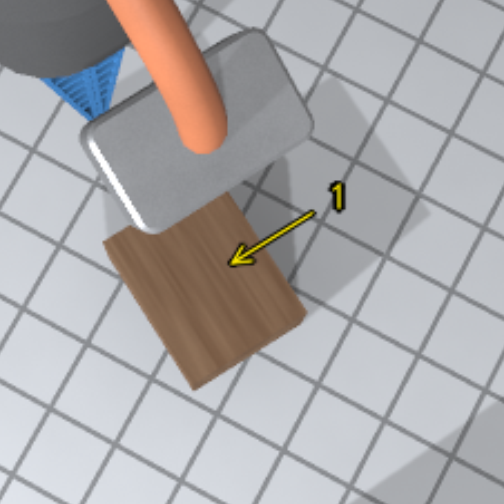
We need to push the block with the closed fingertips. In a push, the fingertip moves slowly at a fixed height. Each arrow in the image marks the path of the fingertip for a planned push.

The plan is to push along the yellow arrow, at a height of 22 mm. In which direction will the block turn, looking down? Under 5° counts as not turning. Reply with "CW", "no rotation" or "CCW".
no rotation
